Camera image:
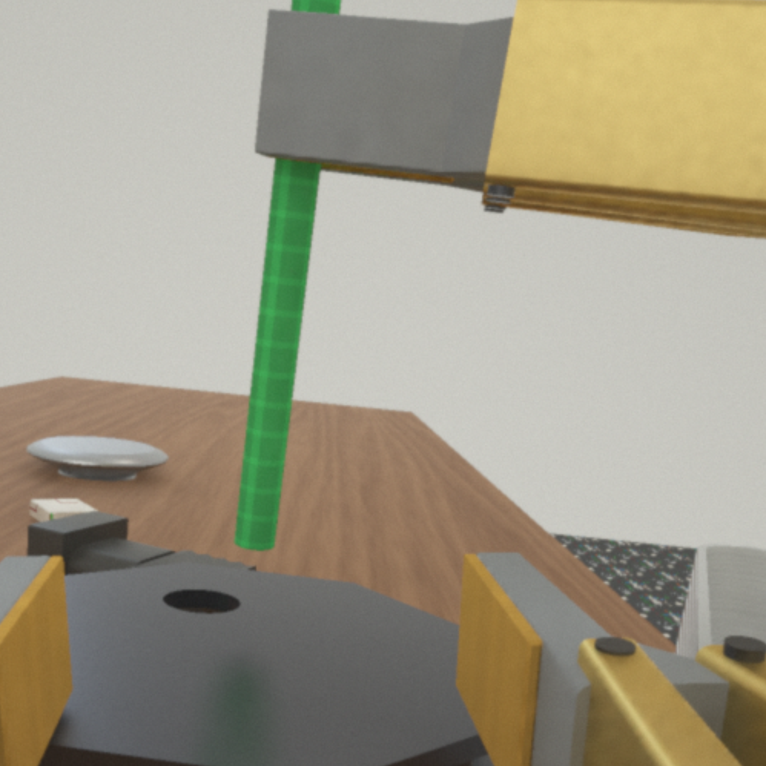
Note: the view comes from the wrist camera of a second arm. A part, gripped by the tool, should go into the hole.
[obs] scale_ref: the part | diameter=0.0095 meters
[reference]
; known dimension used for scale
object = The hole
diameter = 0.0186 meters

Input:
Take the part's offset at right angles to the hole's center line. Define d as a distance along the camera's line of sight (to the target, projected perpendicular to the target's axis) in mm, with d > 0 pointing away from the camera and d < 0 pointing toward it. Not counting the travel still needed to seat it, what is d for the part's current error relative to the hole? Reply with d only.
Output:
-3
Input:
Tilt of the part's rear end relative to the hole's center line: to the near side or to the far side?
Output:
near side
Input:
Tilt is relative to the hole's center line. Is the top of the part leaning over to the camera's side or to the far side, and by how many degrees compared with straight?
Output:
To the camera's side, 5 degrees.
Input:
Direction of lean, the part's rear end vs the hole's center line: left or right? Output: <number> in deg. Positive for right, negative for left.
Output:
+1
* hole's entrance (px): (201, 600)
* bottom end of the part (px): (254, 543)
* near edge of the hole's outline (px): (199, 613)
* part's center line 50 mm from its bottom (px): (279, 324)
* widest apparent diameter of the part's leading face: 41 px
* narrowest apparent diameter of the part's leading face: 13 px
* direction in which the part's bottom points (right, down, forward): [-0.12, 0.94, 0.33]
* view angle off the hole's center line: 72°
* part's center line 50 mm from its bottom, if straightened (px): (274, 322)
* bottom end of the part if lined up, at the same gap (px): (206, 536)
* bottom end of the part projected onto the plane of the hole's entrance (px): (248, 608)
